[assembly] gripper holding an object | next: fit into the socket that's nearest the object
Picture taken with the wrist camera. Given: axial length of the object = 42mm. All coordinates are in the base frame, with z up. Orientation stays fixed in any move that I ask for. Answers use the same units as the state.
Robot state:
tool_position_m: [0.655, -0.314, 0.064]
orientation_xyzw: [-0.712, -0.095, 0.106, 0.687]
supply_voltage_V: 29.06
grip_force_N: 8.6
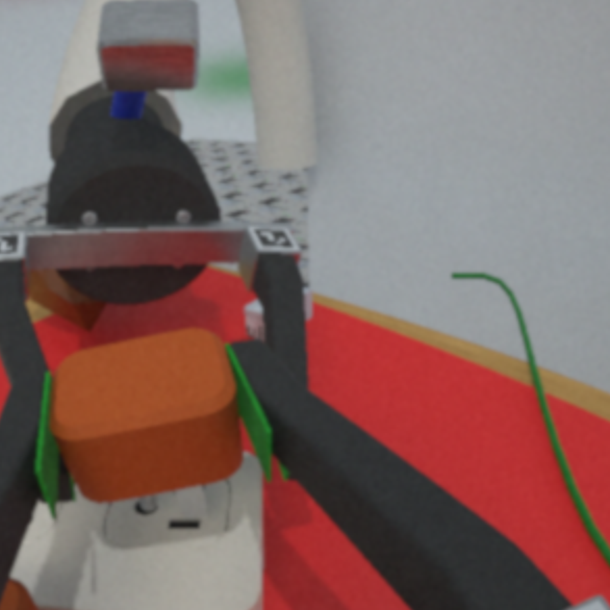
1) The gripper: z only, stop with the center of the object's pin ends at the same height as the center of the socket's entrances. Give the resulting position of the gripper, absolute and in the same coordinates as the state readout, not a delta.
[0.655, -0.314, 0.058]
